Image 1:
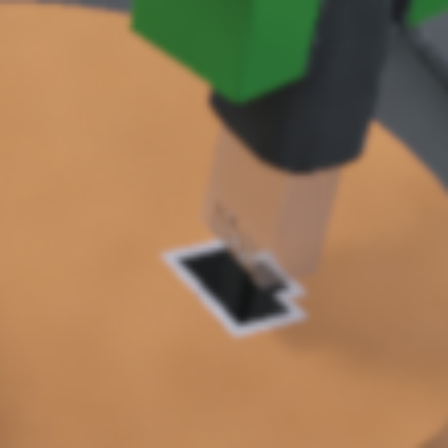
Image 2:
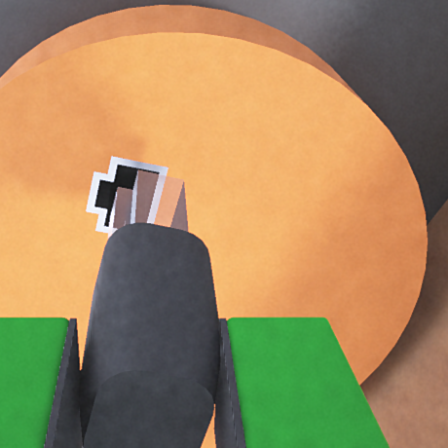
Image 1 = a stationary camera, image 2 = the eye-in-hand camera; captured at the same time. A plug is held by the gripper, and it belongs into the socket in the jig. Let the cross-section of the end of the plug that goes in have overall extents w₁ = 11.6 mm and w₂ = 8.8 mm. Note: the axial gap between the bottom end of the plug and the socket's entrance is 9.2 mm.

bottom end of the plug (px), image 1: (256, 248)
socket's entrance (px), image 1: (233, 286)
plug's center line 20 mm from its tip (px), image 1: (294, 87)
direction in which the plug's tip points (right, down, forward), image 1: [-0.10, 0.86, 0.50]
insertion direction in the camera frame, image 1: [-0.10, 0.86, 0.50]
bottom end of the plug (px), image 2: (151, 208)
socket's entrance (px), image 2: (131, 199)
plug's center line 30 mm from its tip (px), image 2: (148, 383)
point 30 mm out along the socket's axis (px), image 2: (119, 342)
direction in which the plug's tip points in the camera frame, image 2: [0.00, -0.36, 0.93]
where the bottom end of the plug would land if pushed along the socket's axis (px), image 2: (152, 176)
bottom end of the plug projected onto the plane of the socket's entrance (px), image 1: (240, 319)
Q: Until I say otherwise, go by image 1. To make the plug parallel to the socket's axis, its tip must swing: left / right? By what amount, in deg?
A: left, 0.1°
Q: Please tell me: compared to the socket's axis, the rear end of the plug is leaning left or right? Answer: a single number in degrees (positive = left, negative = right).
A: 0.1
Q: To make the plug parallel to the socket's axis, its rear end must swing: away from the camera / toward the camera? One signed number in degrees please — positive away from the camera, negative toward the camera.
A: -0.1
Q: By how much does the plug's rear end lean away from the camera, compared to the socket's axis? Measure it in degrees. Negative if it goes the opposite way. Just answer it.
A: 0.1
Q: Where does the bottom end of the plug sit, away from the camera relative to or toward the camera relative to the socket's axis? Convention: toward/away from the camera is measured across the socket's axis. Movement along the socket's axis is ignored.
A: toward
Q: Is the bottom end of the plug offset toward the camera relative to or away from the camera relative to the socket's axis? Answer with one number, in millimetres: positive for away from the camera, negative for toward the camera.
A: -5.2
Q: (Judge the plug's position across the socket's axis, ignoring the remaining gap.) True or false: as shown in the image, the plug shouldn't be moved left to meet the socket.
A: False
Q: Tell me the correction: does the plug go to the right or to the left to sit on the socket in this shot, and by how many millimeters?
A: To the left, 1.4 millimeters
